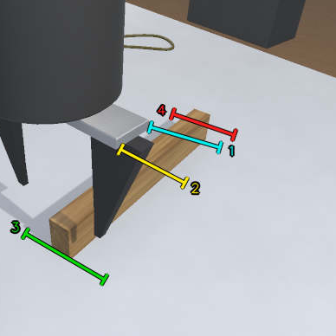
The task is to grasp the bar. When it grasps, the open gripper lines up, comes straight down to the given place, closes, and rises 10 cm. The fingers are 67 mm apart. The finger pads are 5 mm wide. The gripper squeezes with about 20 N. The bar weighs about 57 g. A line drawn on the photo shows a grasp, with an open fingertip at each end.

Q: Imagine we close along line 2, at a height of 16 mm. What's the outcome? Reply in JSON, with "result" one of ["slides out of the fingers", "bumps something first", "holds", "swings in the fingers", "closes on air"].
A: {"result": "holds"}
